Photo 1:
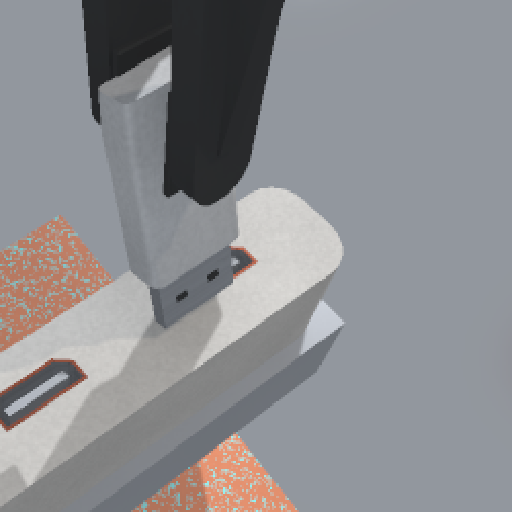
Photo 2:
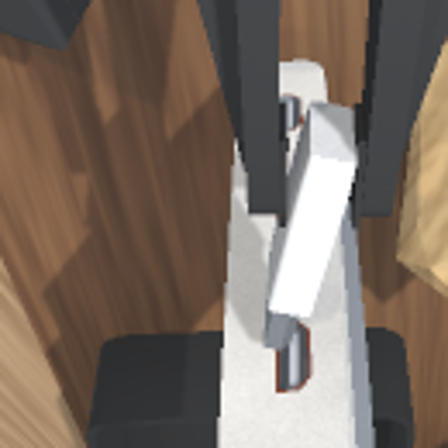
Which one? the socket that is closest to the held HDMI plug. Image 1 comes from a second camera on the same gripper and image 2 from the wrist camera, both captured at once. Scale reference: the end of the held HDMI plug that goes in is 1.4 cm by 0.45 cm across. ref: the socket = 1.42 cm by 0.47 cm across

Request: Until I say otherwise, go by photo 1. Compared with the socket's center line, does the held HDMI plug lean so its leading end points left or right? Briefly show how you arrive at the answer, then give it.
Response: Leading end at (191, 300)
30 mm back along its center line: (167, 127)
If it were straight, that would be at (229, 163)
The difference has a component of 71.2 px left
At about 7.77 px/mm, that's 71.2 / 7.77 = 9.2 mm
Its rear end leans asin(9.2 / 30) = 18° that way, so its leading end points right
Final answer: right
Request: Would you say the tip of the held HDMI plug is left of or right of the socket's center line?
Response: left
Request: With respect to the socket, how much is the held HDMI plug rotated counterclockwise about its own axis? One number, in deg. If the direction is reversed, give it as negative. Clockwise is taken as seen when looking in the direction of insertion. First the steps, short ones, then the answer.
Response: Across its leading end, its midline runs from (156, 323) to (224, 277)
Matched to the socket, that would run from (157, 323) to (223, 276)
So it's rolled about 2° clockwise
Final answer: -2
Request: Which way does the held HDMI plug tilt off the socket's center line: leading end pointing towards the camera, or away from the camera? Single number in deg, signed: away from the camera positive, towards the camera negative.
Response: -10
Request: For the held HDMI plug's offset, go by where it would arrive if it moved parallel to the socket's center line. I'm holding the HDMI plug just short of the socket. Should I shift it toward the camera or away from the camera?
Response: I should shift it away from the camera.
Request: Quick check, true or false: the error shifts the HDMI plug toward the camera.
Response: True
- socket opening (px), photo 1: (212, 273)
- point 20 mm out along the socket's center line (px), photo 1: (238, 187)
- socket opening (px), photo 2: (293, 354)
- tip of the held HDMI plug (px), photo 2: (278, 320)
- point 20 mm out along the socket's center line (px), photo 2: (273, 265)
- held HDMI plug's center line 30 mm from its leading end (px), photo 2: (319, 175)
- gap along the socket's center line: 1.1 mm
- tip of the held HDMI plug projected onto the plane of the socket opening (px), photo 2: (279, 325)
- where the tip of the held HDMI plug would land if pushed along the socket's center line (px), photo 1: (190, 303)
